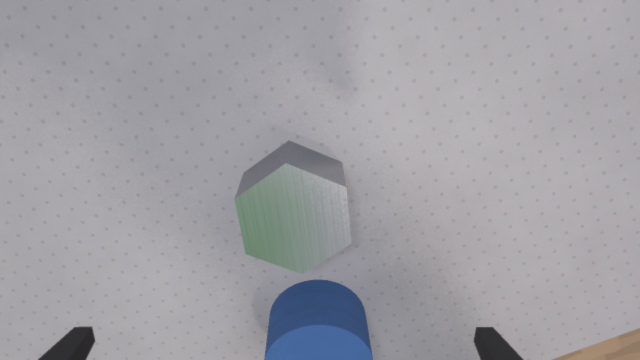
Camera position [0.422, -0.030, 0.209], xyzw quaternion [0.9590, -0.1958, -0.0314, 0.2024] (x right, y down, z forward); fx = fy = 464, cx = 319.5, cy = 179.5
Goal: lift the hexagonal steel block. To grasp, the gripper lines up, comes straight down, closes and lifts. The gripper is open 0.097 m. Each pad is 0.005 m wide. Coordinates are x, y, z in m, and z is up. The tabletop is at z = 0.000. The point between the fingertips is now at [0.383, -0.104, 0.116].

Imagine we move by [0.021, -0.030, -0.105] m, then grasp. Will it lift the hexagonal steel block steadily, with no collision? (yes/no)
no

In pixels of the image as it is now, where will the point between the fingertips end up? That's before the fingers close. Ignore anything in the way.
[361, 211]

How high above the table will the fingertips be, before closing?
0.011 m

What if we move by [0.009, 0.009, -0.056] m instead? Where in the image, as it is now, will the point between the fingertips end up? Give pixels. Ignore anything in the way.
[306, 195]

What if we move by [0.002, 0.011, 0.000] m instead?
[276, 298]
